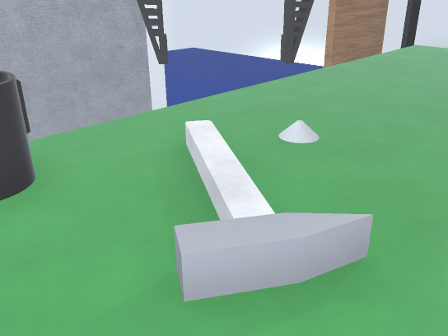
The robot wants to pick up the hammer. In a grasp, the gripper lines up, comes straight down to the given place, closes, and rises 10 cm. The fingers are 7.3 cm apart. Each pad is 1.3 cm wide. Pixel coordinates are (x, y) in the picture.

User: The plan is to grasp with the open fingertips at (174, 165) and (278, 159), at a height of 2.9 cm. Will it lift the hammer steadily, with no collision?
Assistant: No.
